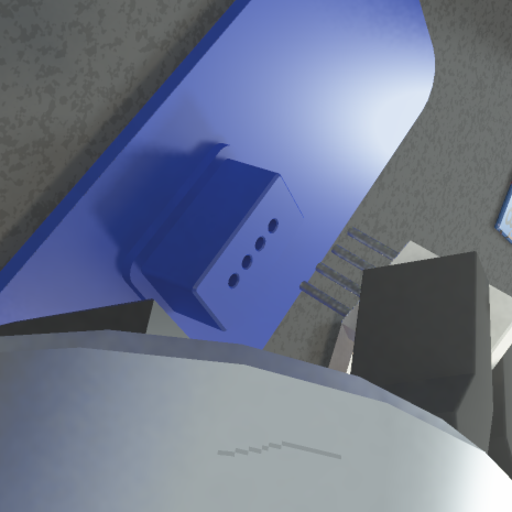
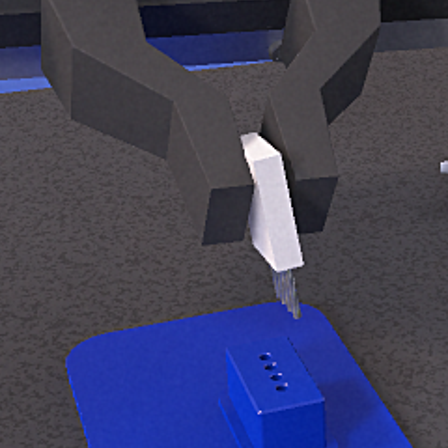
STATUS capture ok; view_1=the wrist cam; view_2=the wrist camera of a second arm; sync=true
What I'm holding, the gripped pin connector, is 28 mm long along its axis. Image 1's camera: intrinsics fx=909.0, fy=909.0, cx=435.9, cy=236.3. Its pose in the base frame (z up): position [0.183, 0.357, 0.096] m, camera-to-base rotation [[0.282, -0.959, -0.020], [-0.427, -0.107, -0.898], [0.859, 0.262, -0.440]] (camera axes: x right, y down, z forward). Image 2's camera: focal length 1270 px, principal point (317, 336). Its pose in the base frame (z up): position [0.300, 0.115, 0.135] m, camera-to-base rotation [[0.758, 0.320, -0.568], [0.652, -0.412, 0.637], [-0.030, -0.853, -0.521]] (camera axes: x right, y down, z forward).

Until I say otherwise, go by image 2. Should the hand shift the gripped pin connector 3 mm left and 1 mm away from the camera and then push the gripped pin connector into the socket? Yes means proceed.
No. Tilt the gripped pin connector's rear end 9° right and 7° toward the camera, pivoting on its tip. Then make that move, and push it straight in.
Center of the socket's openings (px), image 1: (253, 252)
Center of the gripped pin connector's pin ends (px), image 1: (326, 257)
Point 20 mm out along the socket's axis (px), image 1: (365, 291)
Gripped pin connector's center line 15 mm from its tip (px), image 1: (411, 308)
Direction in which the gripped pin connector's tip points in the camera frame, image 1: [-0.80, -0.44, 0.41]
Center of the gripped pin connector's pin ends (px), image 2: (288, 306)
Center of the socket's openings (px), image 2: (273, 371)
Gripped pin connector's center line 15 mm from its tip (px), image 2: (271, 223)
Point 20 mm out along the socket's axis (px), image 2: (267, 270)
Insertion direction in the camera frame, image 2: [0.03, 0.85, 0.52]
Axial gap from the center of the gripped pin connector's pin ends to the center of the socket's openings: 13 mm
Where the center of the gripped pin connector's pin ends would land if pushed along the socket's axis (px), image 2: (292, 373)
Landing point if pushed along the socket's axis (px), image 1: (252, 232)
